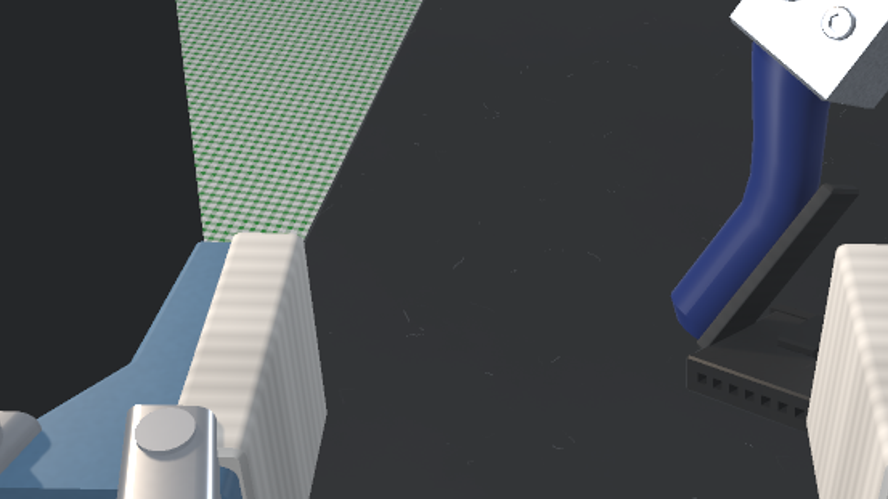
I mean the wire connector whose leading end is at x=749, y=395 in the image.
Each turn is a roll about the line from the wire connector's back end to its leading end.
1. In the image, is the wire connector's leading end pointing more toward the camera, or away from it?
Toward
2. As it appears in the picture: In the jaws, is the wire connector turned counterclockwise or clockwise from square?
Counterclockwise
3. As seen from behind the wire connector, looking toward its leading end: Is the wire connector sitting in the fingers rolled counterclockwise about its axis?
No
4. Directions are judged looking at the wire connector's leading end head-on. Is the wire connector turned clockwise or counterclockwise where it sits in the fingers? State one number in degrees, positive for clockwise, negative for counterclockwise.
-30
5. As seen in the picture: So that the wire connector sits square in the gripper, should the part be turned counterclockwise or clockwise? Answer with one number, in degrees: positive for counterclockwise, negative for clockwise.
-30
